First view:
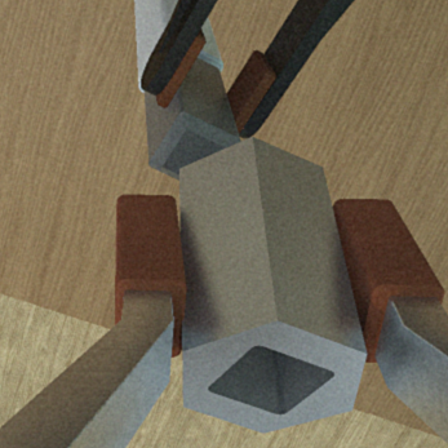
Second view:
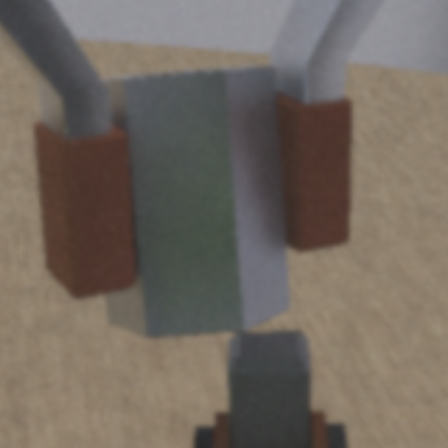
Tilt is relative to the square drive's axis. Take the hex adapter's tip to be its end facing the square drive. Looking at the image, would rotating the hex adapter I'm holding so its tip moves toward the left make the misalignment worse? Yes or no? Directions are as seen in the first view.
No

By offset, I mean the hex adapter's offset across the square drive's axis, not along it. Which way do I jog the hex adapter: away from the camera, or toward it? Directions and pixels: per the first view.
toward

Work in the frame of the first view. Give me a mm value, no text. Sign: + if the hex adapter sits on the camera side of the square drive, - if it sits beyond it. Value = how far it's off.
-7.3

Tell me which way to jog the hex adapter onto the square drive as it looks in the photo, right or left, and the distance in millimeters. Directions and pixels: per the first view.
Left, 7.6 millimeters

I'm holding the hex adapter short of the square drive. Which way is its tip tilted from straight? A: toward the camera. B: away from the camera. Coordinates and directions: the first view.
A

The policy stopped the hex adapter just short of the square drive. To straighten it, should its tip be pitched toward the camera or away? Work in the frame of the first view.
Its tip should be pitched away from the camera.

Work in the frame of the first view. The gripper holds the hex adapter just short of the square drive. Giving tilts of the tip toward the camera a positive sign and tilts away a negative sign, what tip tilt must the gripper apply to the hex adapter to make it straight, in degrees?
-11°
